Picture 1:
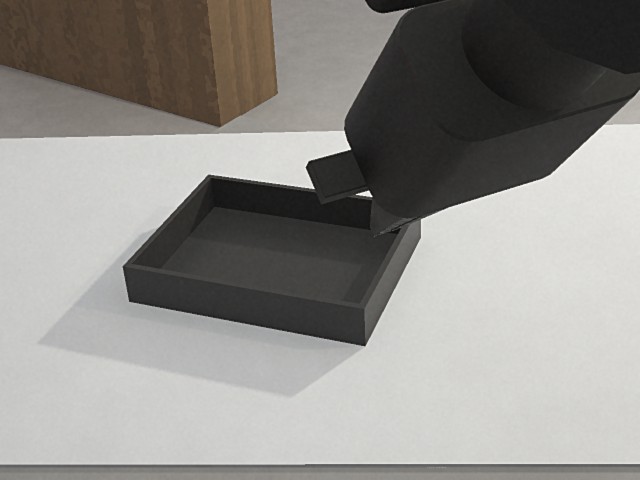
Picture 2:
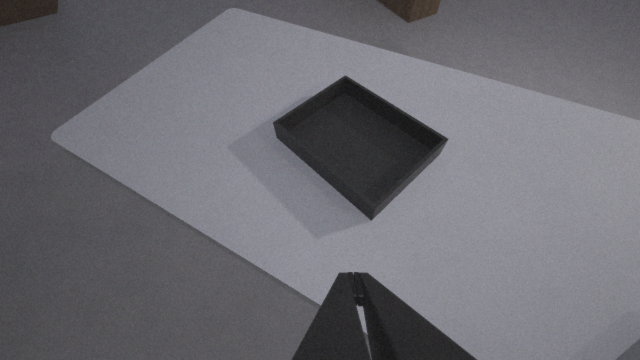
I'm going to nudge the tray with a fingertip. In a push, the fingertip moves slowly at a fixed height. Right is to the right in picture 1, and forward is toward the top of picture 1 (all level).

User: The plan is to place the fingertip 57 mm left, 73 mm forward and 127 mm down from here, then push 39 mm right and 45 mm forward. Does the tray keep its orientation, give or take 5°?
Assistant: No
